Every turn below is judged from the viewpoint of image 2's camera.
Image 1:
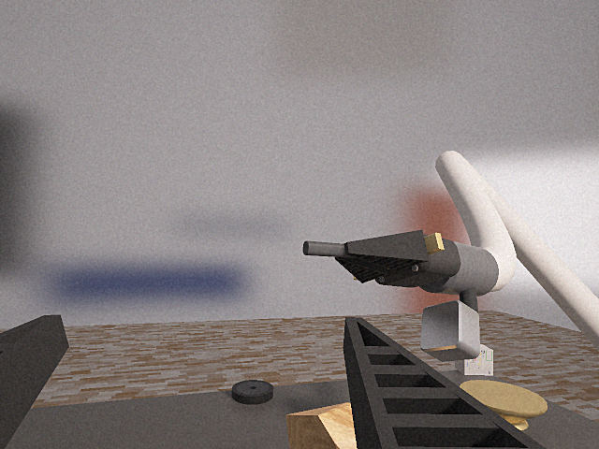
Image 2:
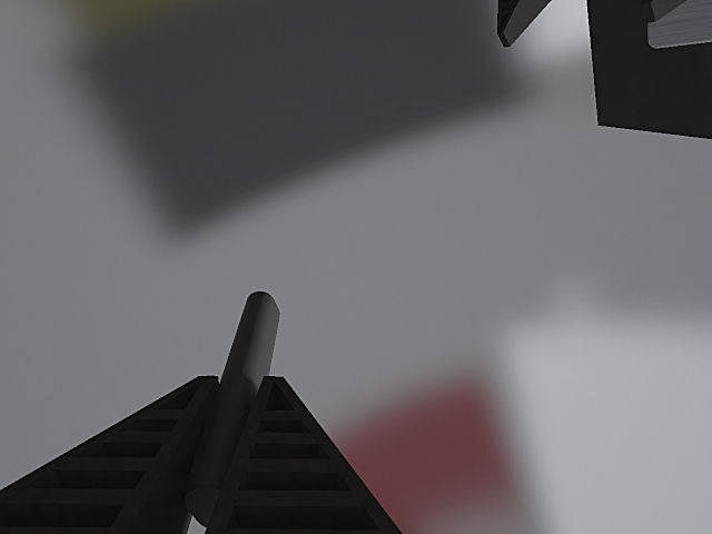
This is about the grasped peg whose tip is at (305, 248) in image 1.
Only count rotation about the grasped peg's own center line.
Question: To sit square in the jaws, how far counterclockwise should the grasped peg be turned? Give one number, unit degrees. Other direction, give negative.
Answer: -21
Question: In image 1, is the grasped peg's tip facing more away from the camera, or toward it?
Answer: toward
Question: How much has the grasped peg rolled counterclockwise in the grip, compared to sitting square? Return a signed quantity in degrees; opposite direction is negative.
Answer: 21
